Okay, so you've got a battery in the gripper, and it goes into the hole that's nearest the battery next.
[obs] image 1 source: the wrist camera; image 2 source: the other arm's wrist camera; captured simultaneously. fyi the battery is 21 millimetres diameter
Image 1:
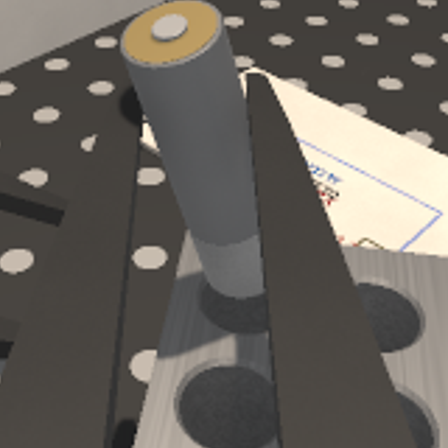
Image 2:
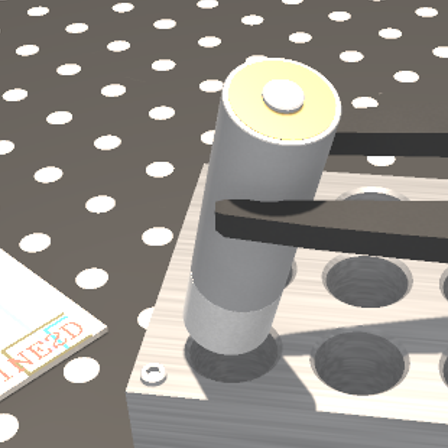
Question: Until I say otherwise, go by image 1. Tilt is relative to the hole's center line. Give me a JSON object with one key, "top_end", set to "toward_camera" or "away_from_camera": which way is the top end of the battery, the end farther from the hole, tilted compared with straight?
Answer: {"top_end": "toward_camera"}
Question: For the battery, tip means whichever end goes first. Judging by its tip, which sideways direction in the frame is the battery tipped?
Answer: Right
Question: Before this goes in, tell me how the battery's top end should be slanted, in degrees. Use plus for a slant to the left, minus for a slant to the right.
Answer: -14°
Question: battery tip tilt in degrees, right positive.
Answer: 14
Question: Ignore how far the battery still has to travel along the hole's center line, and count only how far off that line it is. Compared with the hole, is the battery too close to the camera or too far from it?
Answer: Too far
